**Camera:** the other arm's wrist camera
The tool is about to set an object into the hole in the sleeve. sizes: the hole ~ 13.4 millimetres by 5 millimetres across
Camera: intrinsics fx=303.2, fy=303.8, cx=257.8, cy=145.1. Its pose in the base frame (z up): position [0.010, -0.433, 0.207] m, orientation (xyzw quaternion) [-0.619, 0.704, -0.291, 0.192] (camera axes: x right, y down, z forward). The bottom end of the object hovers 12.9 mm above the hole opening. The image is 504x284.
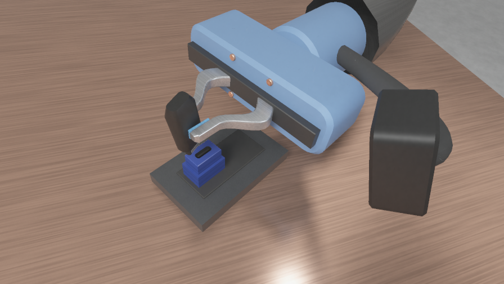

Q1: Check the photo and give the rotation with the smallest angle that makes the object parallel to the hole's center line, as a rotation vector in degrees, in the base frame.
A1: [6, 8, 0]
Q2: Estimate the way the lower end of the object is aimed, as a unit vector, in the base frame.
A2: [0.13, -0.10, -0.99]
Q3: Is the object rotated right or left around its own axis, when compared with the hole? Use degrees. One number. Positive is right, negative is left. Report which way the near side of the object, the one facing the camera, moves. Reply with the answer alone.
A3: 13
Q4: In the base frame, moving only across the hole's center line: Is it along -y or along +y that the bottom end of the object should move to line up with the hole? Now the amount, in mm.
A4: 6.4 mm -y
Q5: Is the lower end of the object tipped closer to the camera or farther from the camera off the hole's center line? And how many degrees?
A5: 7 deg farther
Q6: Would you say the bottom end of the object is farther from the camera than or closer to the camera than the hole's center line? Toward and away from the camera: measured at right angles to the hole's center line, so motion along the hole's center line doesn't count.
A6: closer
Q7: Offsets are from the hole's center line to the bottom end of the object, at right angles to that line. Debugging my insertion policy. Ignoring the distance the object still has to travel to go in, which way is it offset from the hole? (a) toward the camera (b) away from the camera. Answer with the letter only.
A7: a
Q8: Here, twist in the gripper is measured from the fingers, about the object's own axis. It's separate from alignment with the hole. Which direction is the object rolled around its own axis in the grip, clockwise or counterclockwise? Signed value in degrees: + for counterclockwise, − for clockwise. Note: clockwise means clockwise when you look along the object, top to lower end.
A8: 14
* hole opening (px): (203,152)
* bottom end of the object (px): (193,147)
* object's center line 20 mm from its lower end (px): (187,130)
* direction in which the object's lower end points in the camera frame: [-0.01, 0.53, 0.85]
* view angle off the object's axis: 33 deg
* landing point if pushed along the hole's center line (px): (194,159)
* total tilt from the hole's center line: 10 deg
